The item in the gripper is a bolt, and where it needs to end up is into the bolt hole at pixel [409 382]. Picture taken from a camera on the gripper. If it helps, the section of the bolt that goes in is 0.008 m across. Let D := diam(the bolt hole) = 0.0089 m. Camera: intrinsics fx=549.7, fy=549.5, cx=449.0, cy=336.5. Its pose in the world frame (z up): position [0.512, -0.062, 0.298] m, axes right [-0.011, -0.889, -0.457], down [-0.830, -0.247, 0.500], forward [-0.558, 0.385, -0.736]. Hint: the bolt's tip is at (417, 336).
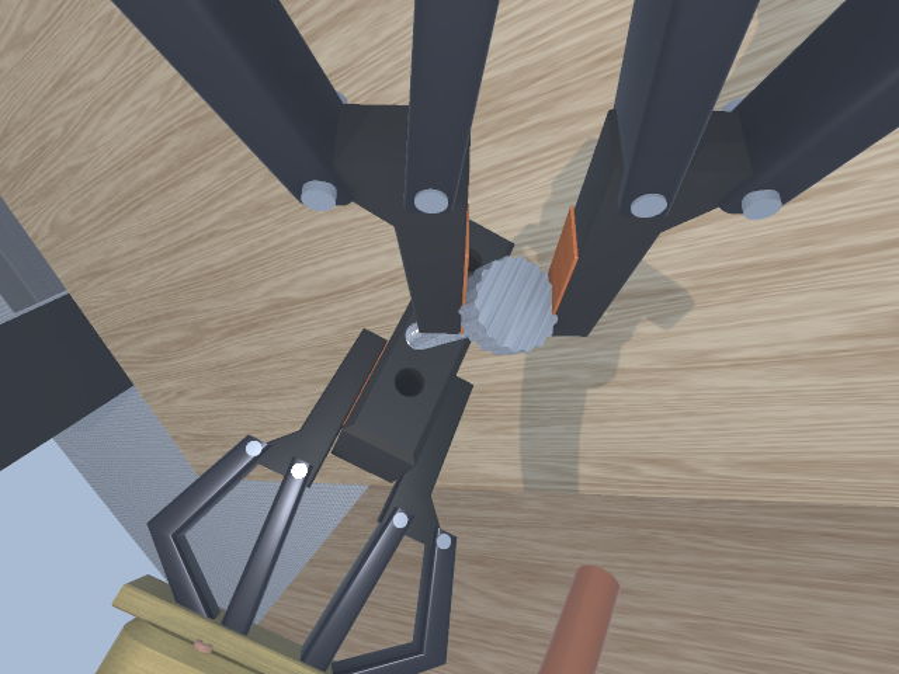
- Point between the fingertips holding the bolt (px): (503, 313)
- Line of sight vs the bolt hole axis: 21 degrees
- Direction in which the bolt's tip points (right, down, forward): [-0.41, 0.12, 0.90]
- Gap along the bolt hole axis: 0.0076 m
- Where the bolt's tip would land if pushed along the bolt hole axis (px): (412, 345)
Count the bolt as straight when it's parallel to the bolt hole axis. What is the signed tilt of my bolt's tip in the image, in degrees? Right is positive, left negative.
-9°
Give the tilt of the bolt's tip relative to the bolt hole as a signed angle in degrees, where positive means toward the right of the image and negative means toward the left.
-9°
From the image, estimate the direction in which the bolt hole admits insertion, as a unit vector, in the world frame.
[-0.80, 0.50, -0.35]
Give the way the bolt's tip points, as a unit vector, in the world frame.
[-0.60, 0.69, -0.42]
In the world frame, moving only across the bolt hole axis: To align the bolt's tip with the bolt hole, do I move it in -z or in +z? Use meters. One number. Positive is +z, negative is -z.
0.0087
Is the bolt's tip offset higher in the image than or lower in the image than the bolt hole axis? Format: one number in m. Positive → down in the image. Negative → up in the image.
-0.0113
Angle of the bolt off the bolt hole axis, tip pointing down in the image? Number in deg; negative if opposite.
-13
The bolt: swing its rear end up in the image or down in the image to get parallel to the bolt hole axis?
Up
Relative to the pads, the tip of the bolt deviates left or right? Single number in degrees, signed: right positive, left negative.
-25
